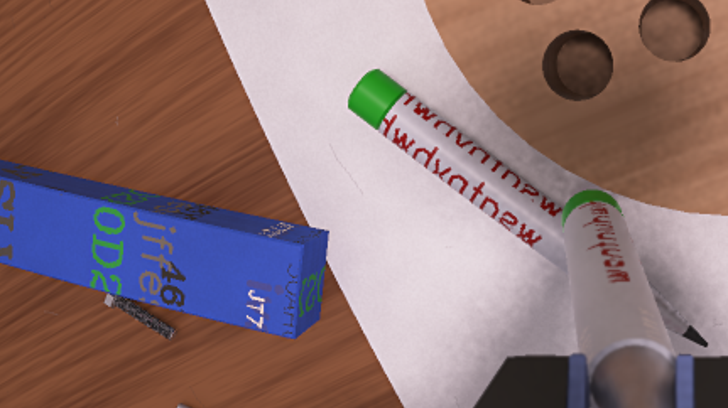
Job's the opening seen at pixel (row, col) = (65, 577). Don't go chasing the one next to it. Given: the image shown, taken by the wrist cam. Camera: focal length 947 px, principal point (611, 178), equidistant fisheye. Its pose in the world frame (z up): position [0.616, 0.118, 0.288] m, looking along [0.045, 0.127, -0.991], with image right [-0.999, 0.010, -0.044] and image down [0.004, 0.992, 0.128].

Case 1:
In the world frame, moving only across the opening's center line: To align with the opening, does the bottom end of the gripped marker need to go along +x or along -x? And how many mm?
+x, 3.3 mm

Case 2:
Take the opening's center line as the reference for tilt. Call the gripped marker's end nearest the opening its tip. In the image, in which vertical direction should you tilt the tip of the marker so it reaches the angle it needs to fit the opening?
Down

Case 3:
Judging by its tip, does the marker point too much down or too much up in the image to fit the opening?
up

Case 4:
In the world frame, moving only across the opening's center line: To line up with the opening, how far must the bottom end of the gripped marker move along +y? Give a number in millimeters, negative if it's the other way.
-32.5

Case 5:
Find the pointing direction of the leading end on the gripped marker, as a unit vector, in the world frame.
[0.13, -0.10, -0.99]

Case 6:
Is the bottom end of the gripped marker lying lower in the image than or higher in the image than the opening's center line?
Lower

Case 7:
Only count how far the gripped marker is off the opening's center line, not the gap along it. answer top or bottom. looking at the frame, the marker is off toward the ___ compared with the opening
bottom

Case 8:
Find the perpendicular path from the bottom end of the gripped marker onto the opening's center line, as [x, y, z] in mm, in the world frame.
[3.3, -32.5, 0.0]

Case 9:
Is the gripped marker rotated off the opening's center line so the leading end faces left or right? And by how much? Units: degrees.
Left, 7°

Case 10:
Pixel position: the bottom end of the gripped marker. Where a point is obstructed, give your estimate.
(591, 217)

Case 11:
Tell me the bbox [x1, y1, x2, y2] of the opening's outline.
[542, 29, 613, 100]

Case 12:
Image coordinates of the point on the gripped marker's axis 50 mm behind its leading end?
(611, 297)

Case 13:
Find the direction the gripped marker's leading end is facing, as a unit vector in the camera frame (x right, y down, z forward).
[-0.09, -0.22, 0.97]

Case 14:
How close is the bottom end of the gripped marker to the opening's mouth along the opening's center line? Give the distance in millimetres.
Can't tell exactly from nearly end-on: about 0 to 21 mm. A look from the side would settle it.

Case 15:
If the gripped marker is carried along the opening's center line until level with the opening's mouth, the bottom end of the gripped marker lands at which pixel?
(594, 210)
